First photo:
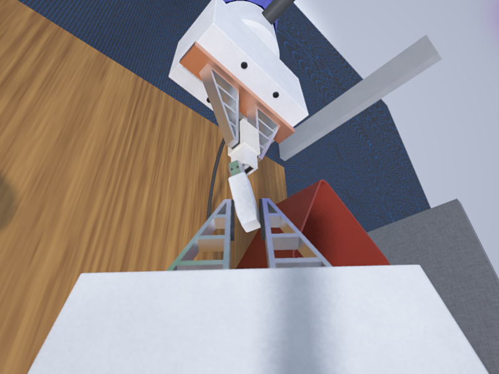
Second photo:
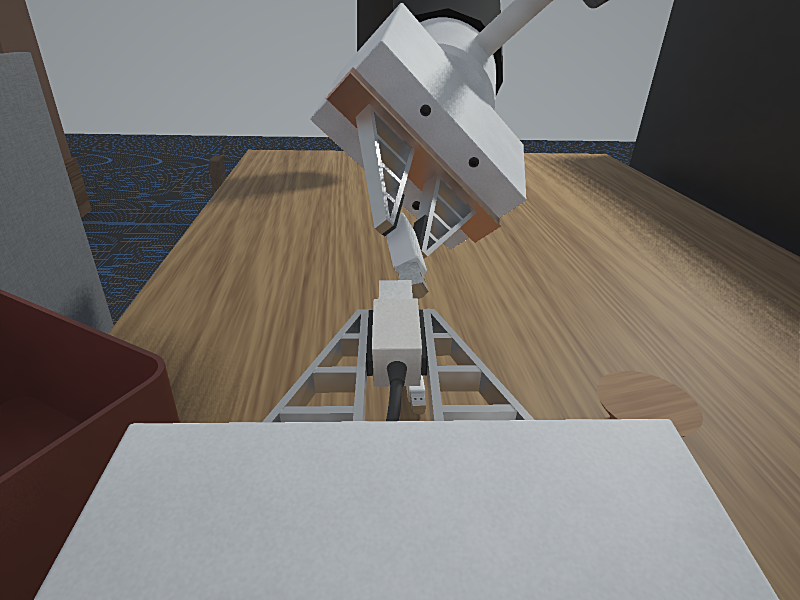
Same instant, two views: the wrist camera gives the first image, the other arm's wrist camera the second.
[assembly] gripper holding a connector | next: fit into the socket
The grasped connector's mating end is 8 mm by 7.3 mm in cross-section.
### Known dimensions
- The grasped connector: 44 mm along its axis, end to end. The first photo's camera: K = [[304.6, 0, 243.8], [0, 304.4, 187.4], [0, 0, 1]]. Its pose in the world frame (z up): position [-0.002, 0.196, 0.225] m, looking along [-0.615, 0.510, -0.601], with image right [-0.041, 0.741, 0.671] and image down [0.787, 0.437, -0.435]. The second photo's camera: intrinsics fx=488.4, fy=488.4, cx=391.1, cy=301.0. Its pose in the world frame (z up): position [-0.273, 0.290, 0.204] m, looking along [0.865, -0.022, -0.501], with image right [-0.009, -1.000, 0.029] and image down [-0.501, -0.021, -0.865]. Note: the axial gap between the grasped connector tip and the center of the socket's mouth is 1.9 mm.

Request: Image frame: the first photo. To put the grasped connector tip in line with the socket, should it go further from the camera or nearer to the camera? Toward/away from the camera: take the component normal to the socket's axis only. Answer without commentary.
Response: Further

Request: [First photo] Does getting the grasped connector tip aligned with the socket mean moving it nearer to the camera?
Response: No

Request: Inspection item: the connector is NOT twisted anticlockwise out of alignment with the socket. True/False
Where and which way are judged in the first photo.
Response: True

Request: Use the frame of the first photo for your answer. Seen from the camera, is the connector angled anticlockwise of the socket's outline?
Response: No

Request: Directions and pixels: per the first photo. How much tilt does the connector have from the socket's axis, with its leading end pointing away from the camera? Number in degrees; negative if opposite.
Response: 0

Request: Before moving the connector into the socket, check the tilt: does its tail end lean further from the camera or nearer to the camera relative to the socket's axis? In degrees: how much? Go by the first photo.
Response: 0°
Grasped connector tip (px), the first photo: (235, 165)
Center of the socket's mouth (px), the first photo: (244, 169)
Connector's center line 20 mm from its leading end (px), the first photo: (241, 190)
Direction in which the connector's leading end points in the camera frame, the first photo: [-0.20, -0.73, 0.65]
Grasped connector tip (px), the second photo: (416, 291)
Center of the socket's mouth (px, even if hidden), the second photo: (395, 294)
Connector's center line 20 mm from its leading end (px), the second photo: (407, 257)
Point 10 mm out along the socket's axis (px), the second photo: (394, 278)
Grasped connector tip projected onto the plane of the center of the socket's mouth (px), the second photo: (416, 294)
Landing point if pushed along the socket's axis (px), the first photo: (235, 163)

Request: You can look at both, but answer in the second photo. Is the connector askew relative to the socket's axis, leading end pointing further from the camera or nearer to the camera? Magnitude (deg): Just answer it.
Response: 8° further

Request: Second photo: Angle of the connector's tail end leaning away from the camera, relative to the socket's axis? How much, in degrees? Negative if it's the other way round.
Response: -8
